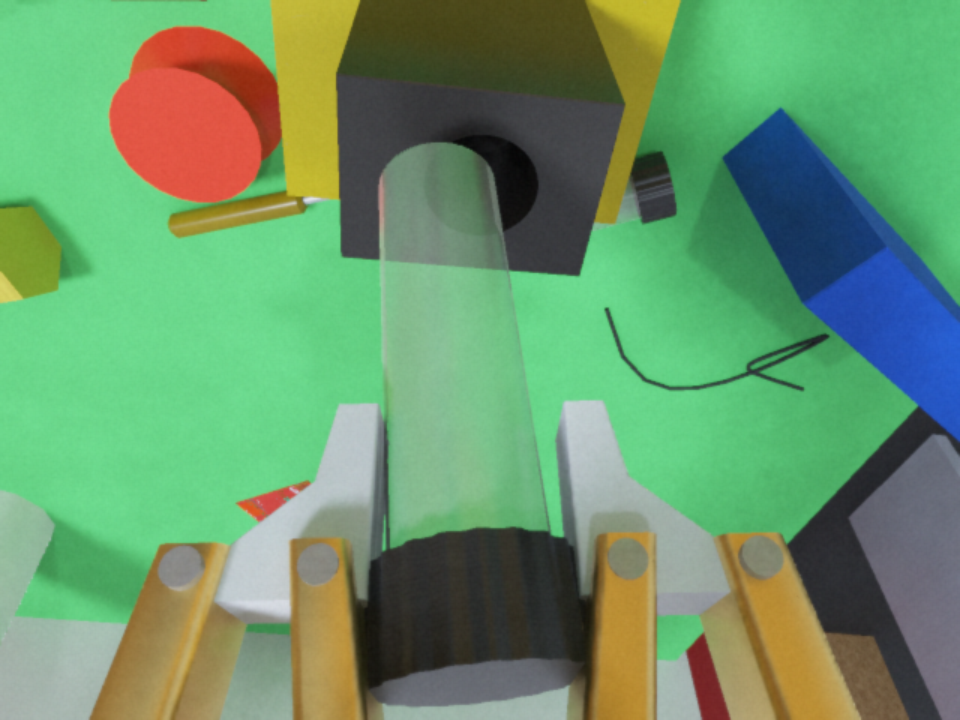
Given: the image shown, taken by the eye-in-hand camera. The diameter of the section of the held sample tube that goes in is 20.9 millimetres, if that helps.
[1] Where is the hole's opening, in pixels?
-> [481, 187]

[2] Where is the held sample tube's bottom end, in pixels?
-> [437, 185]

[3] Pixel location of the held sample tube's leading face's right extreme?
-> [488, 183]

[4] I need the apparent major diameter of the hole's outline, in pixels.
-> 114

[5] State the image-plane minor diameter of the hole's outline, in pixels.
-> 100

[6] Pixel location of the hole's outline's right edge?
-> [538, 188]

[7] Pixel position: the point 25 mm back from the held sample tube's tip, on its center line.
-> [446, 292]

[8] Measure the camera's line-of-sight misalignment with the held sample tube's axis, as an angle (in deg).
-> 42

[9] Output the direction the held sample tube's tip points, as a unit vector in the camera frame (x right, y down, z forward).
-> [-0.10, -0.81, 0.58]

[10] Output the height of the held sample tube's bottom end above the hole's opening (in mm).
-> 13.9

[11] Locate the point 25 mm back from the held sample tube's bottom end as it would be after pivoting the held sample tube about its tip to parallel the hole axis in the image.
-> [432, 269]

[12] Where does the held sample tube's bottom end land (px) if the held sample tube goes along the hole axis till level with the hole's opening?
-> [438, 148]

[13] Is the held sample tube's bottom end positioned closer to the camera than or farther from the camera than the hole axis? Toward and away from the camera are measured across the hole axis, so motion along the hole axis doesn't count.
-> Closer

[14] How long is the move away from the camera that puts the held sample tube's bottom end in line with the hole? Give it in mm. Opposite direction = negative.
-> 8.6

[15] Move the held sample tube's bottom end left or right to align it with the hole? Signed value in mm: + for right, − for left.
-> 8.5

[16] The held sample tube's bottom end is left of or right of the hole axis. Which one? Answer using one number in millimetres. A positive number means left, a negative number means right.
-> 8.5

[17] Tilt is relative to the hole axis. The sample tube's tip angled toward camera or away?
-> toward

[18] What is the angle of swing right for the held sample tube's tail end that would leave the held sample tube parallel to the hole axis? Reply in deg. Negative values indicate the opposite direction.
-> -5

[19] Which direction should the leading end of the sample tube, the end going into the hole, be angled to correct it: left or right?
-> right

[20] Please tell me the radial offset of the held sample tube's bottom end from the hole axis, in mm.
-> 12.1
